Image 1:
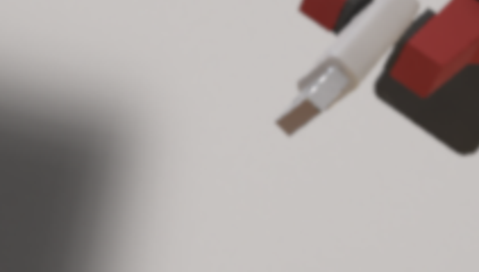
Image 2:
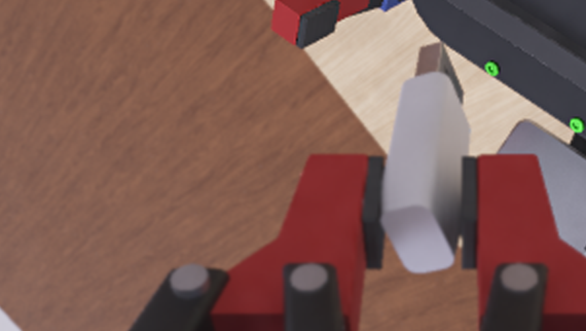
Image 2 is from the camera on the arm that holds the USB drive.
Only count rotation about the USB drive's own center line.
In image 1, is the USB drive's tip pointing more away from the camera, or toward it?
Toward
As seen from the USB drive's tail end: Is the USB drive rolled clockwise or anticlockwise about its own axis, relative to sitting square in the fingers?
Anticlockwise
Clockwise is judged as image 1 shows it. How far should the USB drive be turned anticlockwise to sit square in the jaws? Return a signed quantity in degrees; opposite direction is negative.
19
